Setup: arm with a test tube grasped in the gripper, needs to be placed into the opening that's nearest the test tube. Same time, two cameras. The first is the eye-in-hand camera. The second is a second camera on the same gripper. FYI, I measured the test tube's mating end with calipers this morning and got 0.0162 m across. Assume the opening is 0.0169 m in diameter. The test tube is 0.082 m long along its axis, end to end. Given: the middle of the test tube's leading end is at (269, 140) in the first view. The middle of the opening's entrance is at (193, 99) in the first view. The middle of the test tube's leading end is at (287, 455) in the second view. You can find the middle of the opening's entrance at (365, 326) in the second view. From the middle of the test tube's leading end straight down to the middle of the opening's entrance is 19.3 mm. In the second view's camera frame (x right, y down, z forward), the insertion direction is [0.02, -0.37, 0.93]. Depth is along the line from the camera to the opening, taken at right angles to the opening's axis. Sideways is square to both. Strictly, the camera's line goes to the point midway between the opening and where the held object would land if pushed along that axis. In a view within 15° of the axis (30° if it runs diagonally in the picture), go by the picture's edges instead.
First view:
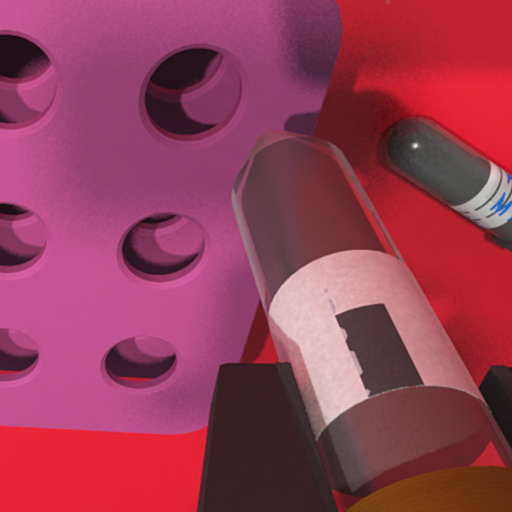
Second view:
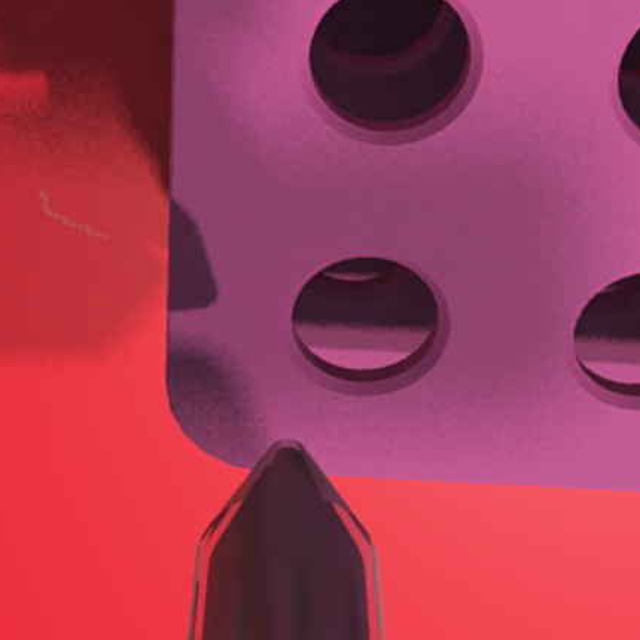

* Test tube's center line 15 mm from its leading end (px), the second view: (286, 569)
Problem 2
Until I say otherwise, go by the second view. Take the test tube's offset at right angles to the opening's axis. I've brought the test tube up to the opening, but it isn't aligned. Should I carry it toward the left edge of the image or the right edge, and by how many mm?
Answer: The right edge, 9.0 mm
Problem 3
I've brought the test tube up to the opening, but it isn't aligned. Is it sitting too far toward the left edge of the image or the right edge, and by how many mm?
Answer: The left edge, 9.0 mm
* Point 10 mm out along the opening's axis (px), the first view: (201, 125)
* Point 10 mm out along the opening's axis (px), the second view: (371, 380)
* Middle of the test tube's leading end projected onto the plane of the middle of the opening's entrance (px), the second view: (287, 342)
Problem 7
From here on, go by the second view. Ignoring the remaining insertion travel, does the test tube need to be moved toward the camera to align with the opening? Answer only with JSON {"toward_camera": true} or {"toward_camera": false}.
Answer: {"toward_camera": true}
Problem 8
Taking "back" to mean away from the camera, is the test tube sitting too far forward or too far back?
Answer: too far back
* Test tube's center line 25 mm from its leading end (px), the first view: (308, 233)
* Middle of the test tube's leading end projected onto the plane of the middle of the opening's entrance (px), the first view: (247, 87)
